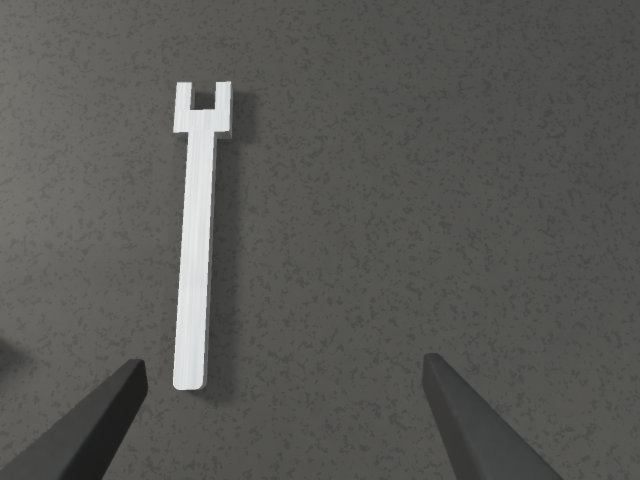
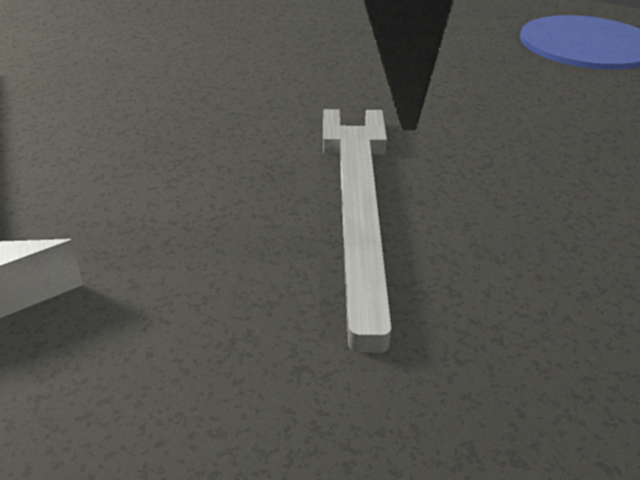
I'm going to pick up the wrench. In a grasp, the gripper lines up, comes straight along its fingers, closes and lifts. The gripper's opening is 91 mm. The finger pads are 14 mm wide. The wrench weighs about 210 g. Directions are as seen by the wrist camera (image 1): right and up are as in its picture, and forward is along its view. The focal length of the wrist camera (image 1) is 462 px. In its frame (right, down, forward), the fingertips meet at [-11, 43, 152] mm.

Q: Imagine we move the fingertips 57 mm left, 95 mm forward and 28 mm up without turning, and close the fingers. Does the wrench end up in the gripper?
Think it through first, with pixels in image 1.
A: Open fingertips: [106, 271] and [277, 268]
Their height above the table: 11 mm
Way in: clear.
The fingers overlap it by 3 mm from their tips.
Width at the pads: 14 mm
Once gripped, the pads press on it head-on.
Weight: about 210 g
Center of mass: [199, 208]
The pads can hold that.
Answer: Yes.
